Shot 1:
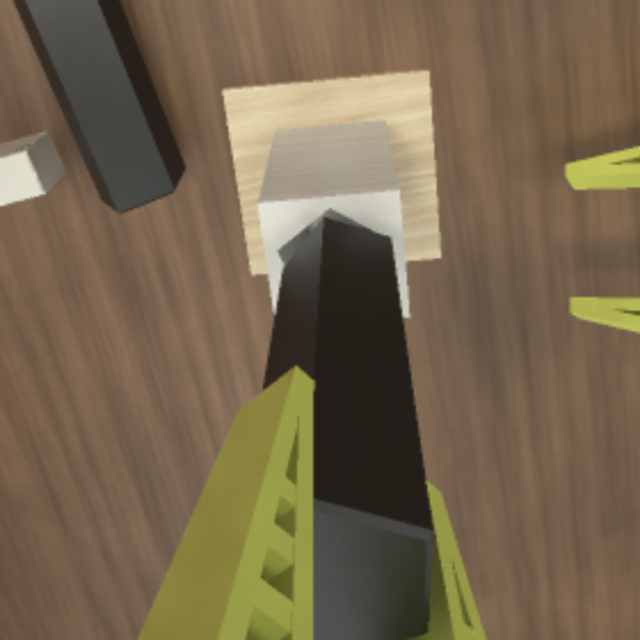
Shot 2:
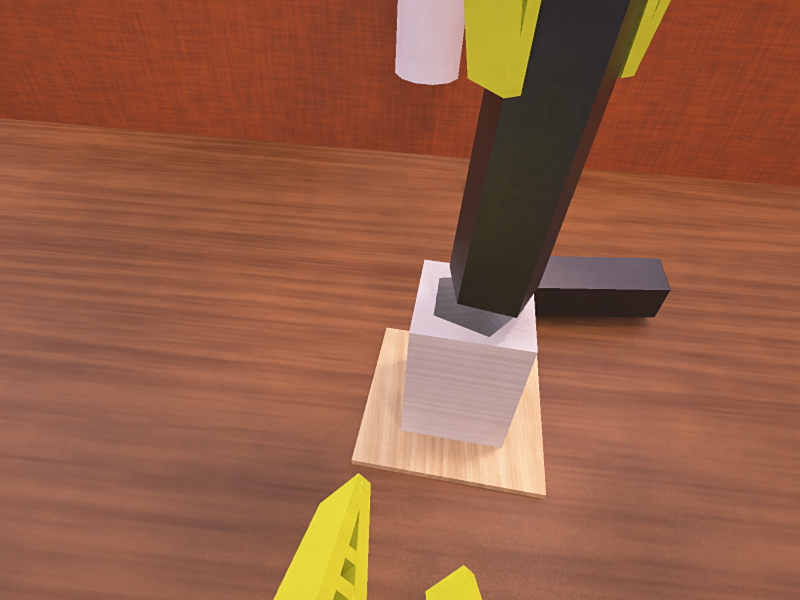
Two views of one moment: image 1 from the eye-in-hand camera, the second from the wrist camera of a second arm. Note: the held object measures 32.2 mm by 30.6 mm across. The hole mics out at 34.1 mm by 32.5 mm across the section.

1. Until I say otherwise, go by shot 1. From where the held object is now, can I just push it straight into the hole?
No. Roll the held object 12.2 degrees clockwise, as seen from its rear end. Shift the held object 1.9 mm left and 4.2 mm farther from the camera. Then slide it straight in.
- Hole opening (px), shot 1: (335, 262)
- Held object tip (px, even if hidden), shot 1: (342, 267)
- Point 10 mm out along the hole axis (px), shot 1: (335, 280)
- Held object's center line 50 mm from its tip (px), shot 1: (341, 384)
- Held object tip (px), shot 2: (491, 287)
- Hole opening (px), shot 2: (475, 301)
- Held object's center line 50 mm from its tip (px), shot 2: (529, 151)
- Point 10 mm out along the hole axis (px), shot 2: (479, 280)
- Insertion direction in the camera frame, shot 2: [-0.05, 0.73, 0.68]
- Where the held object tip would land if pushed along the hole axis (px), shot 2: (486, 307)
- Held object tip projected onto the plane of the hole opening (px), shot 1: (342, 249)
